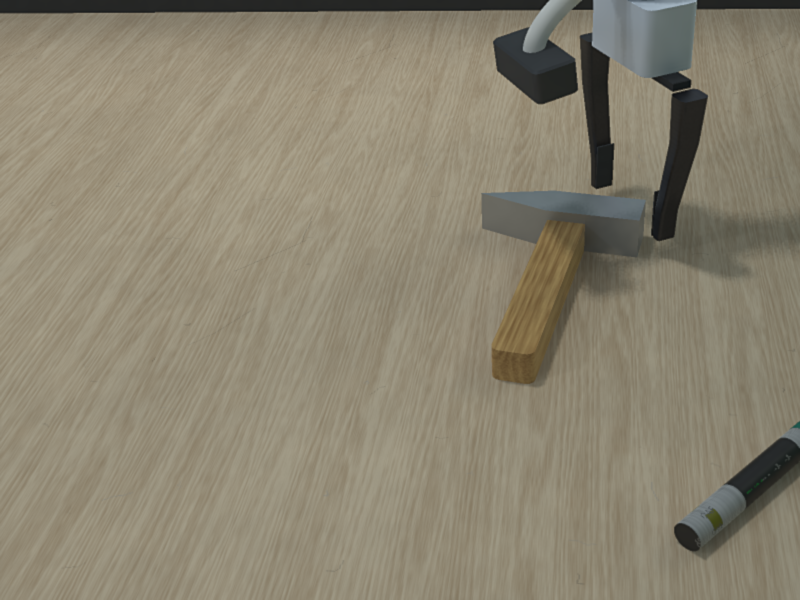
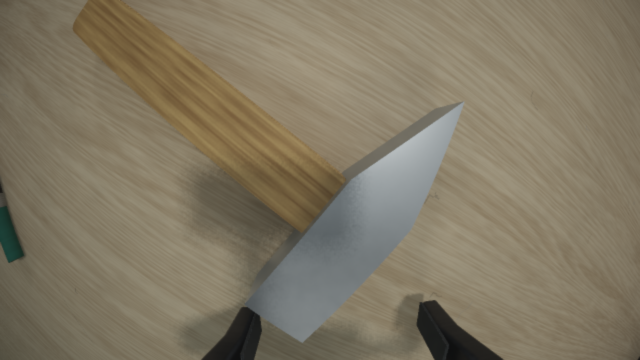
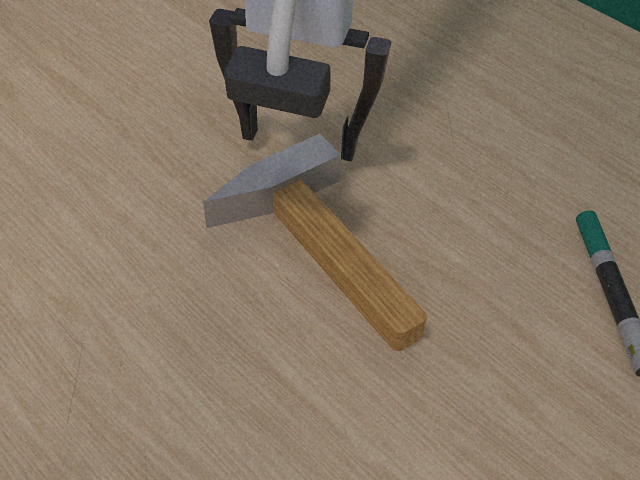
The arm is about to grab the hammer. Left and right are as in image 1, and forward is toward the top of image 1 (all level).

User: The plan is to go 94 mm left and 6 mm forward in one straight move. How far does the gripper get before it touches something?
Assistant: About 9 mm
